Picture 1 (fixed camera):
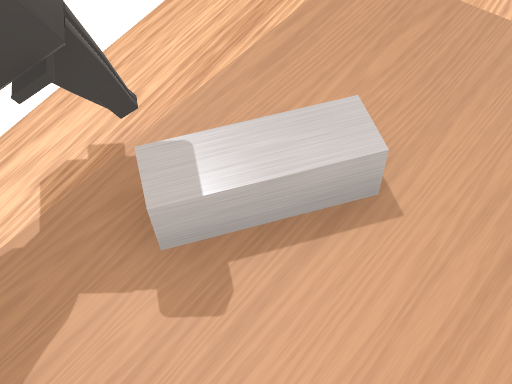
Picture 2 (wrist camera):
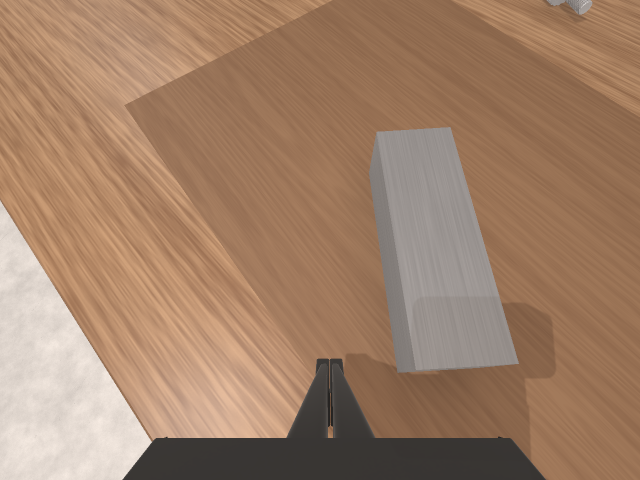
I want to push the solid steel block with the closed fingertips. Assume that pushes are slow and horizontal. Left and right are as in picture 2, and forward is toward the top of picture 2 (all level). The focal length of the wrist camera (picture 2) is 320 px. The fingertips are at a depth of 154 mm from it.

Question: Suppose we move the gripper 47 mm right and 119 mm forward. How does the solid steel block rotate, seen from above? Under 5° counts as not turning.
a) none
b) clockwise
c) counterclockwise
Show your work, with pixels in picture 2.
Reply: The push goes from (329, 373) to (402, 168).
In picture 2, it goes mostly up.
The center of mass is at (425, 244). Projected to the push's height, it's at (433, 233).
The push's line passes left of the center of mass.
Pushing up, left of the center of mass, turns it clockwise.
Answer: b

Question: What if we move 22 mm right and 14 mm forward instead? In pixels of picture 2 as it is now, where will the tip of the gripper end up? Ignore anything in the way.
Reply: (374, 341)

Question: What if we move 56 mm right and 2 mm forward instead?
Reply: (445, 367)

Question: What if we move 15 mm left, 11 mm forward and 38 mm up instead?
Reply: (290, 338)

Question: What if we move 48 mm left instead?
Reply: (231, 373)

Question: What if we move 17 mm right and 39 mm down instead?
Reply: (358, 374)
